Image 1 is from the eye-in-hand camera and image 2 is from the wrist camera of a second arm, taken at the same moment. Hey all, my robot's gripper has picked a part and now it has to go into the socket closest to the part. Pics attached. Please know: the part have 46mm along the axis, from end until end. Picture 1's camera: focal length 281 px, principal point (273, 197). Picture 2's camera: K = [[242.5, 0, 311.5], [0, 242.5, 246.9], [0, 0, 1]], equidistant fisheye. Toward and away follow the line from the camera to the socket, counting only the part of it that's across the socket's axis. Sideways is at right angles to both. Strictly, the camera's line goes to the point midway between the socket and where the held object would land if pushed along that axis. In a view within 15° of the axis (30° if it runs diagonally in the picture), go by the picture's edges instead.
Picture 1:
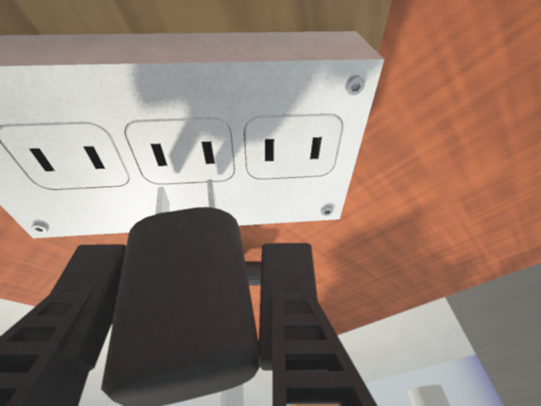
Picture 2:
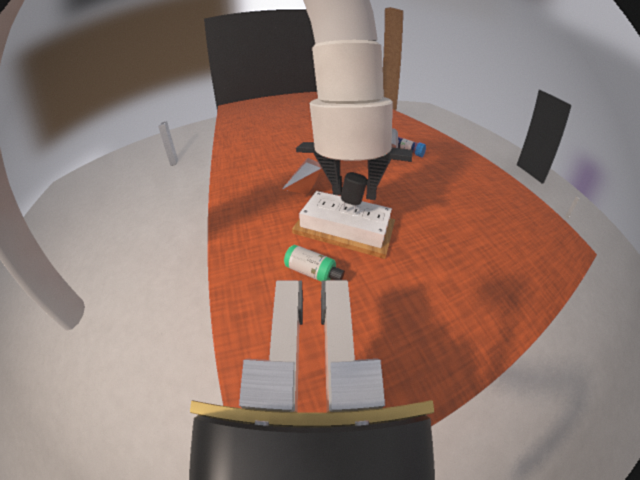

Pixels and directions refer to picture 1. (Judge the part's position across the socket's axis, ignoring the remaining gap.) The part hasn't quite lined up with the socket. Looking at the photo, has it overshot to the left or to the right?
It has overshot to the right.
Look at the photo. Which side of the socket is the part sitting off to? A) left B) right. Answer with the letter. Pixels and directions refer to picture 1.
B
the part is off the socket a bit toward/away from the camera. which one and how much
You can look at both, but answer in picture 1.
away, 8.5 mm
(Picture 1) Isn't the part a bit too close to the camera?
No
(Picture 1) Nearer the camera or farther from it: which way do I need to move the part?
Nearer the camera.
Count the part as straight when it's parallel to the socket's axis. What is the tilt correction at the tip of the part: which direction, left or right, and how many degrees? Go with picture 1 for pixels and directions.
Right, 6.7°
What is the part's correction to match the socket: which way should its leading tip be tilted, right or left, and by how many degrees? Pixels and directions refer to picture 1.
Right, 6.7 degrees
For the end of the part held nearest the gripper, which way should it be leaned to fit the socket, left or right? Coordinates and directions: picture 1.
left
